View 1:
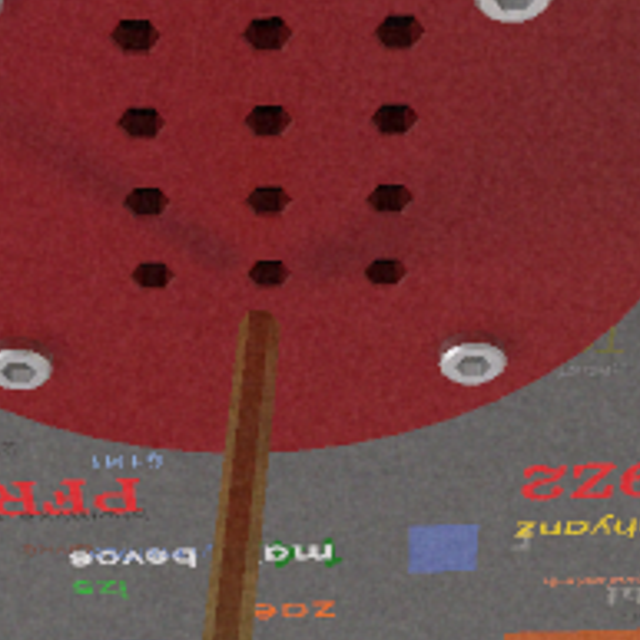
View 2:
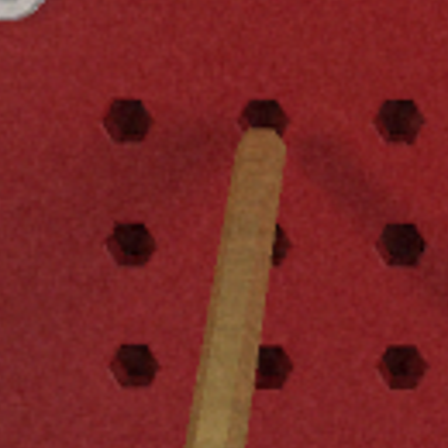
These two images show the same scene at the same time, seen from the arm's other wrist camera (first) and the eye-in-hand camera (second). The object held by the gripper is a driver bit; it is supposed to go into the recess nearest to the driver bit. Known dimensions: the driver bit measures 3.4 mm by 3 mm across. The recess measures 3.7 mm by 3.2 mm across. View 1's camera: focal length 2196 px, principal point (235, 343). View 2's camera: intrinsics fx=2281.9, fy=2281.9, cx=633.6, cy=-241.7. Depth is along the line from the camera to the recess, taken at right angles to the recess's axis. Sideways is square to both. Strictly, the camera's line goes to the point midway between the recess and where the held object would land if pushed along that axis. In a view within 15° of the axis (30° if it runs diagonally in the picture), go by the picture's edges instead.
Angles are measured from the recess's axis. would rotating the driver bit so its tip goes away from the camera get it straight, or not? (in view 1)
no
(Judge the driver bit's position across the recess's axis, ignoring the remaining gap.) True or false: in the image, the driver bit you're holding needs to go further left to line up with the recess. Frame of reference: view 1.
False
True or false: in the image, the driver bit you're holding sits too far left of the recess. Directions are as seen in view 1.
True
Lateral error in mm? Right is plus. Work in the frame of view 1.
-1 mm
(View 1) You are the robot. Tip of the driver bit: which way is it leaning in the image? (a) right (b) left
a
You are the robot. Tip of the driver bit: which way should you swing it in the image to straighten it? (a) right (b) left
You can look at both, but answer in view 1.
b
